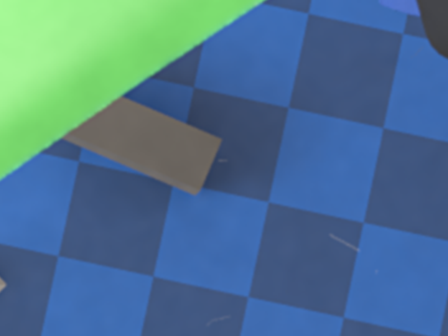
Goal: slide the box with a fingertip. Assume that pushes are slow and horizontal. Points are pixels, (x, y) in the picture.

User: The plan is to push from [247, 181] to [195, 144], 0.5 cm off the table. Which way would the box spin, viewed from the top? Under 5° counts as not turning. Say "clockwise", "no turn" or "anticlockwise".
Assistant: anticlockwise
